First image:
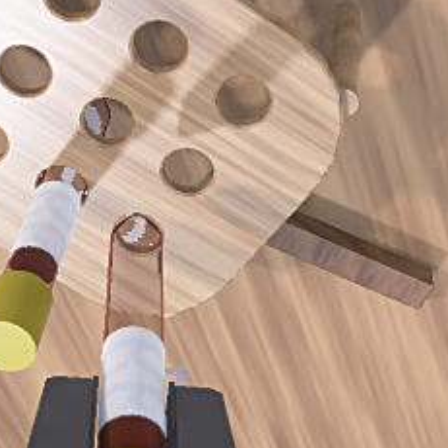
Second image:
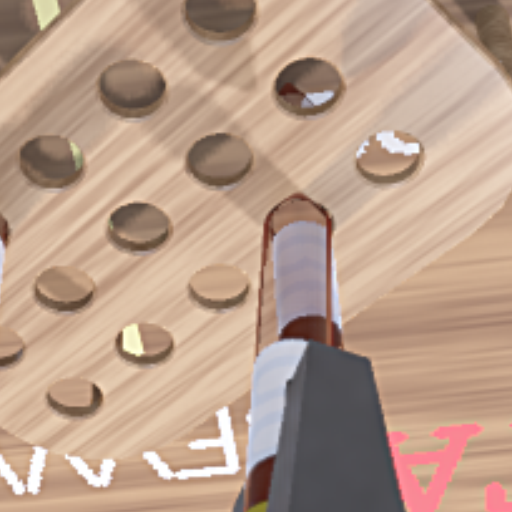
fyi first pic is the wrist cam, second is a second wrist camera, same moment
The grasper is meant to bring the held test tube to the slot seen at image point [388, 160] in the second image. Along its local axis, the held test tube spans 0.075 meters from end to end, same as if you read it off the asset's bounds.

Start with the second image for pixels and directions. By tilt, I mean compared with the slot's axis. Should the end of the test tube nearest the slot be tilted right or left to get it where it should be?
left
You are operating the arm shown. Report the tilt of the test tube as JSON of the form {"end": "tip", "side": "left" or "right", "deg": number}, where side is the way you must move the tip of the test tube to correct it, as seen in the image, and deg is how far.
{"end": "tip", "side": "left", "deg": 3}
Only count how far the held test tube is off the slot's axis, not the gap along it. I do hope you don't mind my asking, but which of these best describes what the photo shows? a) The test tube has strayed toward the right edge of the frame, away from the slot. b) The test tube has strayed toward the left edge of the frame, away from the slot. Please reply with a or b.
b
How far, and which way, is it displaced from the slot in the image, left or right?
12.0 mm left
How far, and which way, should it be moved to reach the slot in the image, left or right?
12.0 mm right
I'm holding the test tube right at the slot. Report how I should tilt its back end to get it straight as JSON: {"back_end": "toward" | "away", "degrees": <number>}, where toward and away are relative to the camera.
{"back_end": "away", "degrees": 10}
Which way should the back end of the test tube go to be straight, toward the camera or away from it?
Away from the camera, by 10°.
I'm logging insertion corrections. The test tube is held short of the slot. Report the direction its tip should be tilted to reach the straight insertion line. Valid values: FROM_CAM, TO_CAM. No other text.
TO_CAM
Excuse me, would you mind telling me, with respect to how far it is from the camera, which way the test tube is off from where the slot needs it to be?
Too near the camera
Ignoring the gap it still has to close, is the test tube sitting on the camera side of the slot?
Yes
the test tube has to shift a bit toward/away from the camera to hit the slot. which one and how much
away, 7.3 mm
